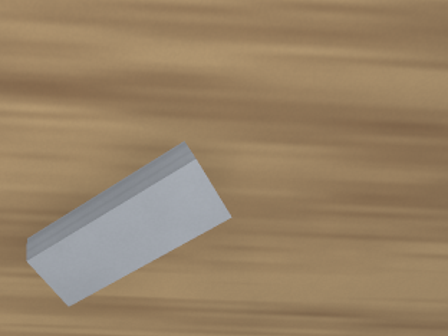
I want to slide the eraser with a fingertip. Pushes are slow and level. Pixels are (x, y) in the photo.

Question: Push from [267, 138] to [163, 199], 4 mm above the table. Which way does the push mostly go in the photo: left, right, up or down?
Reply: left

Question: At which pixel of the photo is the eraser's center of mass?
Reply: [123, 228]

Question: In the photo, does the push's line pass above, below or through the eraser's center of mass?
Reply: Through it

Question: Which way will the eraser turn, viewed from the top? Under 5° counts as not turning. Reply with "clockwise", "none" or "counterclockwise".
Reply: none
